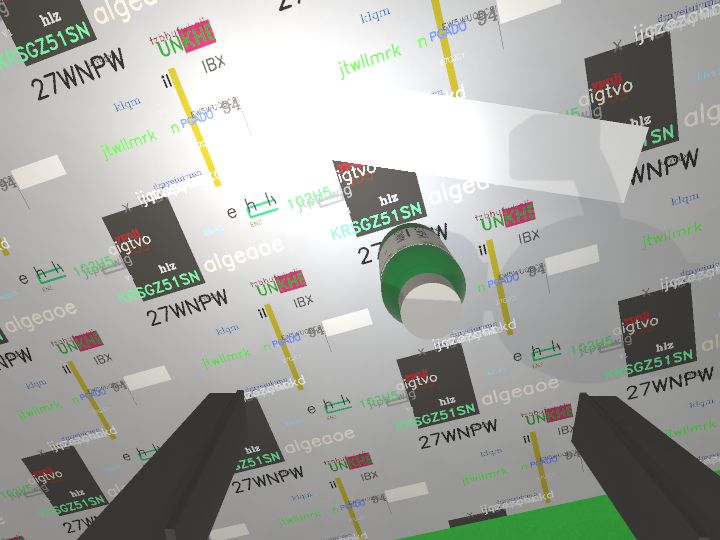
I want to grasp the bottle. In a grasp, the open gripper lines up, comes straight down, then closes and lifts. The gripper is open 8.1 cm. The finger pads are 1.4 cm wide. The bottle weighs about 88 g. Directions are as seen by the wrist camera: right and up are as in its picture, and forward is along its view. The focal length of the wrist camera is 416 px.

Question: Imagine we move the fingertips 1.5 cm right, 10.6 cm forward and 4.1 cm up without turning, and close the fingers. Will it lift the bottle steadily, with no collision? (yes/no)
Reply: no

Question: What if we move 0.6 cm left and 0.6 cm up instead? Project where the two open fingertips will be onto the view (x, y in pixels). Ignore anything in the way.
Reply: [222, 391] and [550, 393]

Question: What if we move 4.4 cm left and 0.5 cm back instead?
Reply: [55, 421] and [396, 424]

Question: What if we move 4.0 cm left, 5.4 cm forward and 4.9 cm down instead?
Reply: [178, 494] and [393, 497]

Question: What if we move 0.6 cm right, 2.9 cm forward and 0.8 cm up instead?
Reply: [289, 356] and [545, 357]

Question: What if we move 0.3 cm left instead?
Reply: [235, 413] and [562, 416]

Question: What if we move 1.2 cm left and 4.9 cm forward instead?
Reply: [249, 367] and [470, 369]

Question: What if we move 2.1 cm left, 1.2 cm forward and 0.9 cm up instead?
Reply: [181, 367] and [475, 368]

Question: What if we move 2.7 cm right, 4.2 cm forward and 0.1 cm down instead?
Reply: [357, 375] and [591, 376]
